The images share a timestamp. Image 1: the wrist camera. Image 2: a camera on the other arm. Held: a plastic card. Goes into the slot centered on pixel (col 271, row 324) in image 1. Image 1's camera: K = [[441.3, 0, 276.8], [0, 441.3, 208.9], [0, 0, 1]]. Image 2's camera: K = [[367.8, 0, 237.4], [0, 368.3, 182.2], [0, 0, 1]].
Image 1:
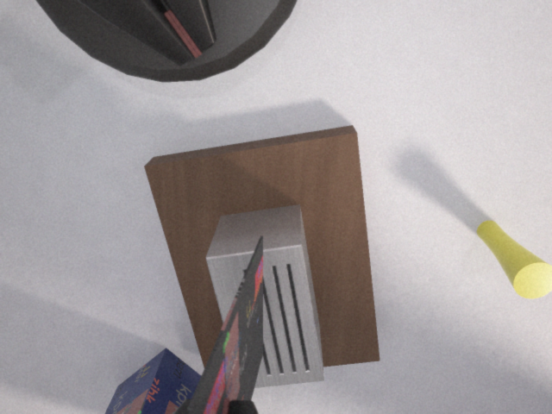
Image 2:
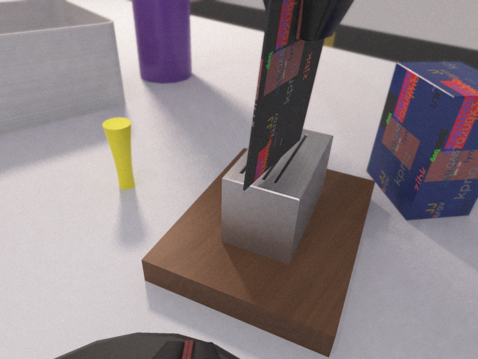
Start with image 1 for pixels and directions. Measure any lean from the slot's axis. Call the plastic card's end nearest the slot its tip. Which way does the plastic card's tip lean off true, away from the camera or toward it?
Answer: Away
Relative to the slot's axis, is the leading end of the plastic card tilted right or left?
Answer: Right
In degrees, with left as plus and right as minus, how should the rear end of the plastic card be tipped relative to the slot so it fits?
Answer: -6°
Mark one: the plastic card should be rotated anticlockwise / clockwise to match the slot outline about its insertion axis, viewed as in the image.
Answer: anticlockwise
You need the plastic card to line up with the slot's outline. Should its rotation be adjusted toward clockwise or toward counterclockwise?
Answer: It should be adjusted toward counterclockwise.
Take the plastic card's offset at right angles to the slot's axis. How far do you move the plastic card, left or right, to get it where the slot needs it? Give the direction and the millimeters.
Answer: 4.7 mm right
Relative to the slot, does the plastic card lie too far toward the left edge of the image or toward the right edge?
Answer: It lies too far toward the left edge.
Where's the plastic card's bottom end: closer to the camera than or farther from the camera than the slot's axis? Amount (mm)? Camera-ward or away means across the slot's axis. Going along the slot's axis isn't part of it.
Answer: Closer, 14.7 mm
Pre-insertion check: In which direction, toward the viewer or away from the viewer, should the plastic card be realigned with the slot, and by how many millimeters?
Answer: Away from the viewer, 14.7 mm
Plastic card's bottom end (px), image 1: (261, 297)
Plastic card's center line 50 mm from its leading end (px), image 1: (233, 387)
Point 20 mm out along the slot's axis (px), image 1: (268, 357)
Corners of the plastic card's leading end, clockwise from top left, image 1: (260, 239), (263, 239), (263, 350), (261, 350)
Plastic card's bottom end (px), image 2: (274, 162)
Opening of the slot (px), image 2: (281, 153)
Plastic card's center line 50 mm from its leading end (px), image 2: (293, 64)
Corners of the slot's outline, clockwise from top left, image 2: (295, 132), (297, 133), (265, 178), (262, 177)
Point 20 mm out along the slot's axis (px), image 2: (286, 118)
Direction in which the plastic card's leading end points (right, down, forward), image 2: [-0.09, 0.76, 0.65]
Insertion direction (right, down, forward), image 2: [-0.04, 0.82, 0.57]
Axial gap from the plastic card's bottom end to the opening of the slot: 2.9 mm
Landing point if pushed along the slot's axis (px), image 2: (273, 167)
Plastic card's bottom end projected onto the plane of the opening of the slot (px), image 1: (262, 293)
